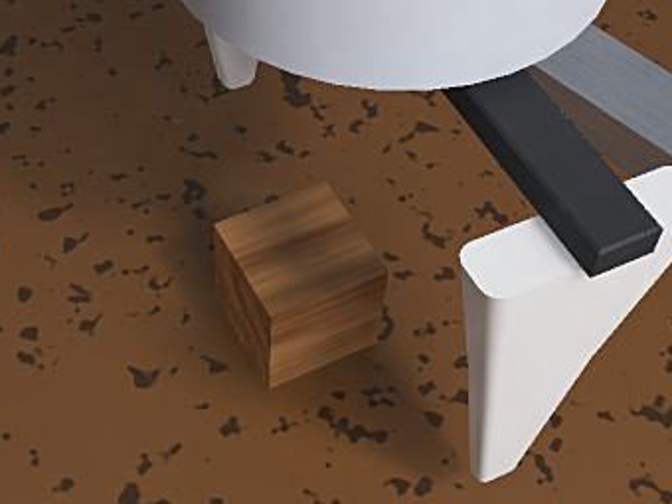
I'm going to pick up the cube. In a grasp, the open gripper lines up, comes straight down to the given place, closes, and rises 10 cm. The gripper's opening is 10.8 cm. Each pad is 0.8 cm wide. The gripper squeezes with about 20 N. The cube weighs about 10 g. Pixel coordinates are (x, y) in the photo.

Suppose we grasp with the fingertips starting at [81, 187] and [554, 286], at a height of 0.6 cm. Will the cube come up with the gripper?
No.
